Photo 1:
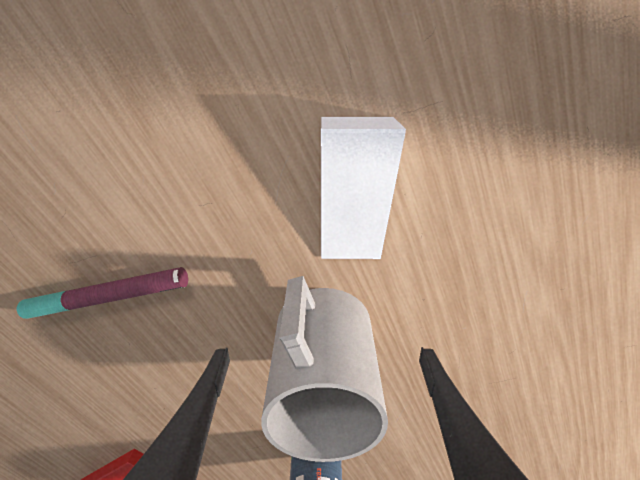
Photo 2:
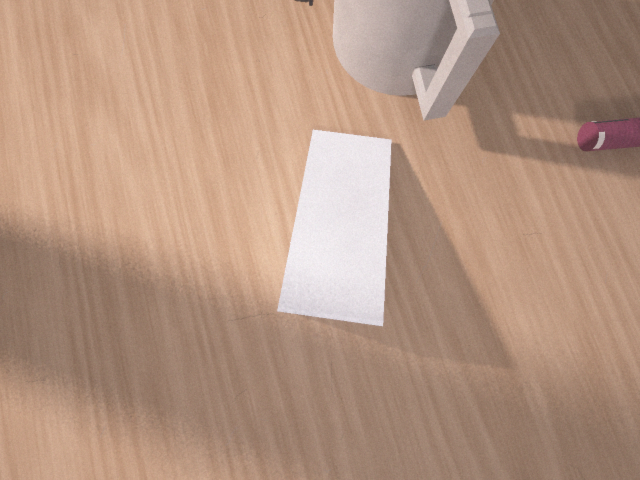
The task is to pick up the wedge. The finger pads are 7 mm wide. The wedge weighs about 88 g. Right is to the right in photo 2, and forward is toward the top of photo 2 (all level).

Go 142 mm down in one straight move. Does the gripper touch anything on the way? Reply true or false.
true
